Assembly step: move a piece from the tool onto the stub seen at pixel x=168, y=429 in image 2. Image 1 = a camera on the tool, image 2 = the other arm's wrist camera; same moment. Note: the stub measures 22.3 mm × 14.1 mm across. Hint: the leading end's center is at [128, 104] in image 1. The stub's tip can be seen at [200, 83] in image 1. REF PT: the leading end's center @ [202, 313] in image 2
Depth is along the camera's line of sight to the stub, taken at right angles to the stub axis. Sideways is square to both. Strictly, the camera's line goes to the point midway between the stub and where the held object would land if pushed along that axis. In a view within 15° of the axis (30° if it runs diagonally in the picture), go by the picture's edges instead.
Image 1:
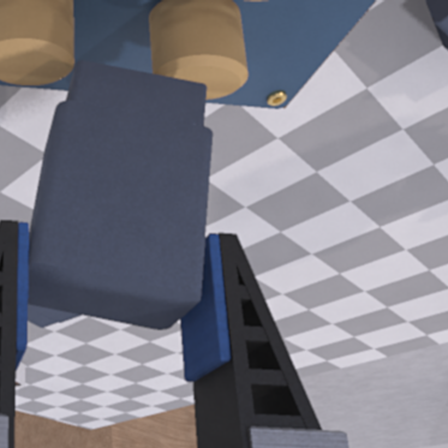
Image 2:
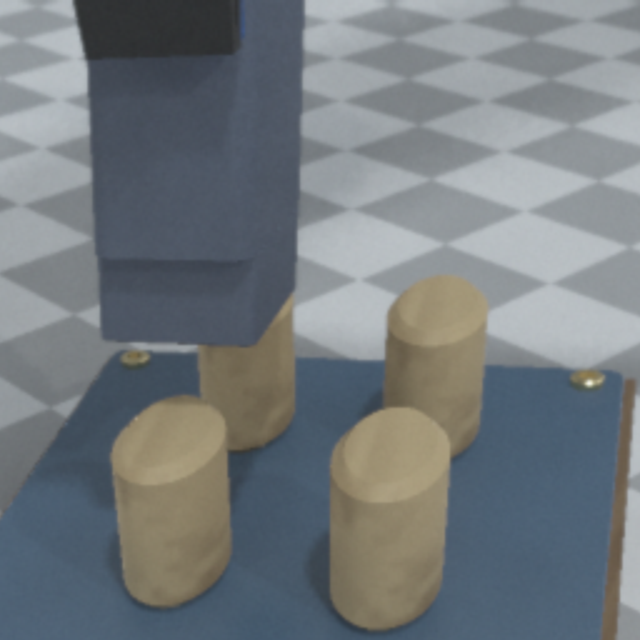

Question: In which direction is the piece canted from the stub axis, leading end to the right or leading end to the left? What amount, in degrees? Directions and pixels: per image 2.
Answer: left, 3.0°
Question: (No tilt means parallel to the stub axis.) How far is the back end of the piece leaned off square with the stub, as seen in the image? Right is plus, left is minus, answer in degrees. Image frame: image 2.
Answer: 3.0°
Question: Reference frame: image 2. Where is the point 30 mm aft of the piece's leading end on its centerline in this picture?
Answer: [201, 73]
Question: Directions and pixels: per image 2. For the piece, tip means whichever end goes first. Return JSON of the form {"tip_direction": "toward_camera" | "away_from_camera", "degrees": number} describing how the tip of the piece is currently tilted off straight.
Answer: {"tip_direction": "toward_camera", "degrees": 8.2}
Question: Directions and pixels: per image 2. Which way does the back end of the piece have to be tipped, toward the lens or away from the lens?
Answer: Toward the lens
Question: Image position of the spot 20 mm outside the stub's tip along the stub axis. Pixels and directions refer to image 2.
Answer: [156, 282]
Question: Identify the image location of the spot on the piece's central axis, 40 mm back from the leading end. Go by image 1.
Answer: [108, 257]
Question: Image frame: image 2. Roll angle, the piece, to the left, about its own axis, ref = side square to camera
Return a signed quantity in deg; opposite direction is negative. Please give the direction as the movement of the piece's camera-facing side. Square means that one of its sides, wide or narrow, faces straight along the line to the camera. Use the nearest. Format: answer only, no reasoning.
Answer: 13.8
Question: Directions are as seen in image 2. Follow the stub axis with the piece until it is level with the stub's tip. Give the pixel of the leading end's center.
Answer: [205, 367]
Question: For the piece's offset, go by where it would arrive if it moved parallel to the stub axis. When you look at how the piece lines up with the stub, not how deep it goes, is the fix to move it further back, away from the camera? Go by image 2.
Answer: No
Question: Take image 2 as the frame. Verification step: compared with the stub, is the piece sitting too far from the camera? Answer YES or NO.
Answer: YES
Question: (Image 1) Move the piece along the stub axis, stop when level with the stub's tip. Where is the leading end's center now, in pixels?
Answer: [127, 76]
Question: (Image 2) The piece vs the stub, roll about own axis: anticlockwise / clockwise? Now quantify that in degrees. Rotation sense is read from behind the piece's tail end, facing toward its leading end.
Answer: anticlockwise, 1.5°
